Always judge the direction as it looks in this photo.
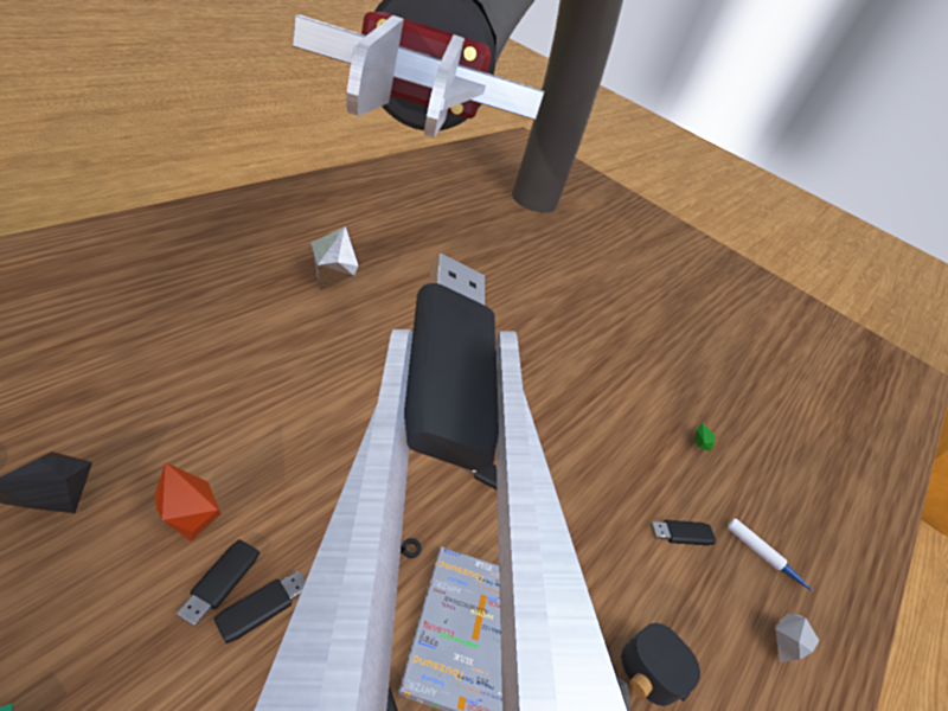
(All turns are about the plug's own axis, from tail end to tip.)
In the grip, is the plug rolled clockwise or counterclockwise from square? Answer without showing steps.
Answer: Clockwise

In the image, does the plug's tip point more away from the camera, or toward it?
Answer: Away
